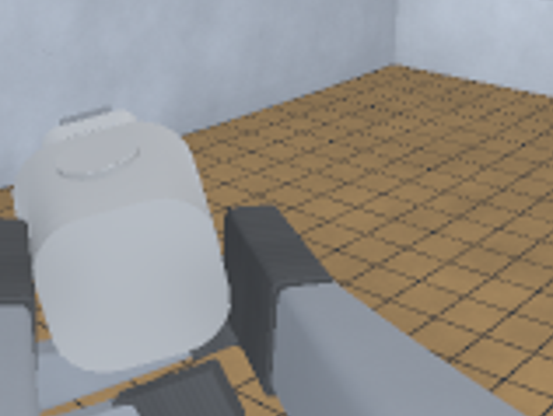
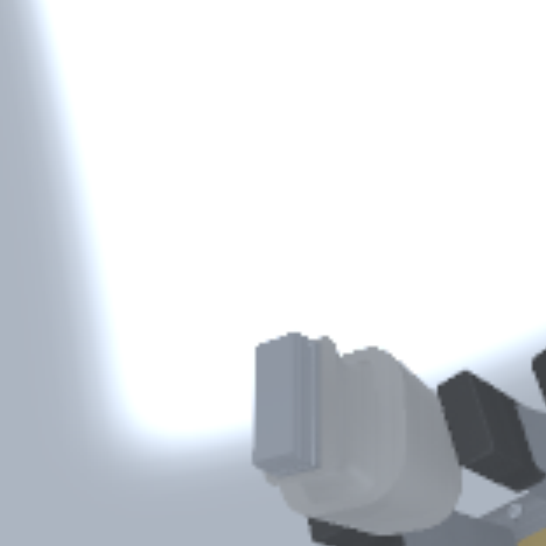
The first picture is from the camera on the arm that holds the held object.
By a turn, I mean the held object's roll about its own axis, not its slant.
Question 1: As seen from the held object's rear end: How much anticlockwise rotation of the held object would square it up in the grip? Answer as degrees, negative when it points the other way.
-14

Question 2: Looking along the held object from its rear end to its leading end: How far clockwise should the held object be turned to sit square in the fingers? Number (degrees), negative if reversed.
14

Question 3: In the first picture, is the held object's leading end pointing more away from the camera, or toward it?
away
